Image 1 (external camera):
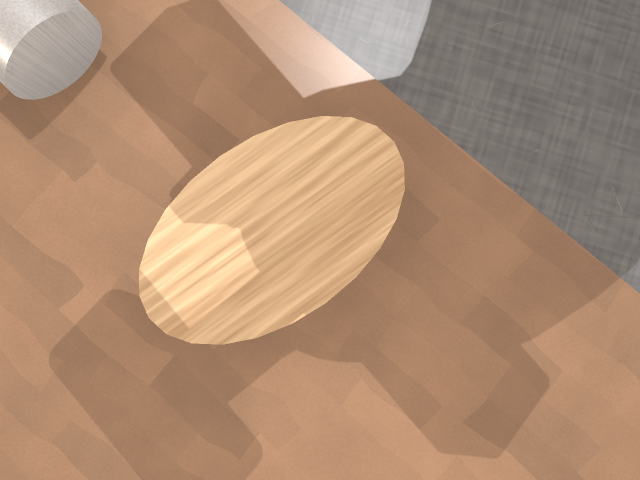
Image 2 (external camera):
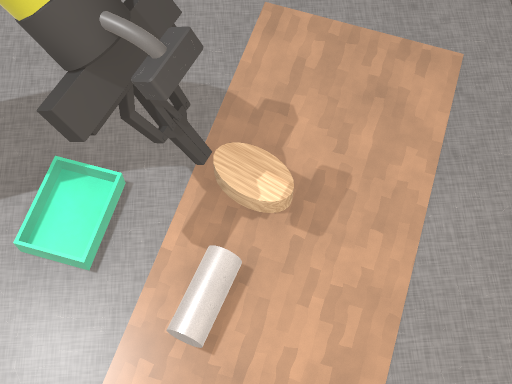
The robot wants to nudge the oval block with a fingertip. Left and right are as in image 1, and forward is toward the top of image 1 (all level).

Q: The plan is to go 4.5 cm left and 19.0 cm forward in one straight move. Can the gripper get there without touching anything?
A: Yes
